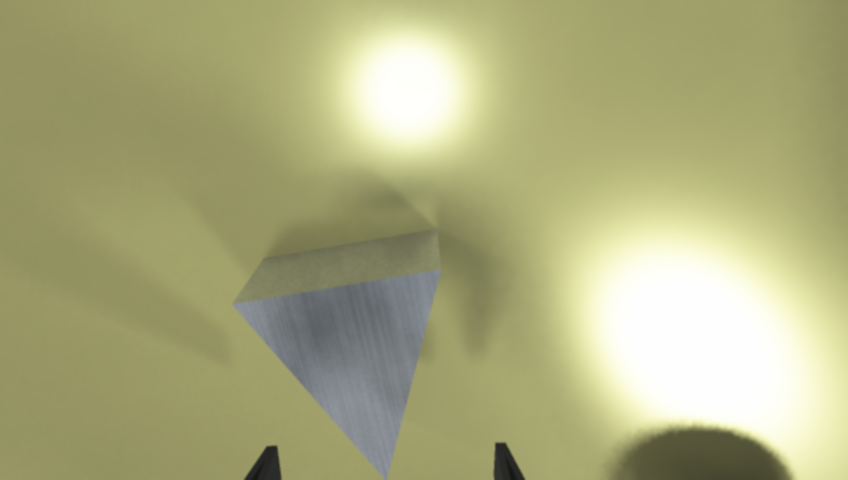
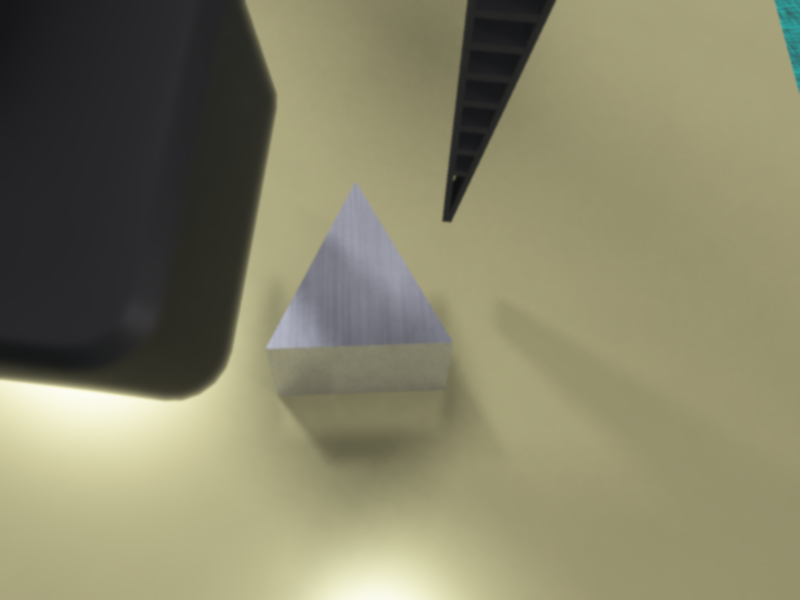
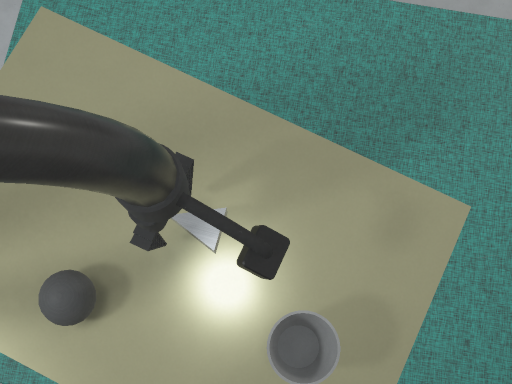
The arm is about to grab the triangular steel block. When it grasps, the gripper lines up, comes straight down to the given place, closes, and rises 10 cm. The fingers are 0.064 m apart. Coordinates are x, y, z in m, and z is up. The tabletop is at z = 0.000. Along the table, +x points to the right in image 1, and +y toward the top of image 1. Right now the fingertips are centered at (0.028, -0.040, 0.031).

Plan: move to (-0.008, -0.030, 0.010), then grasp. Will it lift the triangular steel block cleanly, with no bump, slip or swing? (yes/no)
no
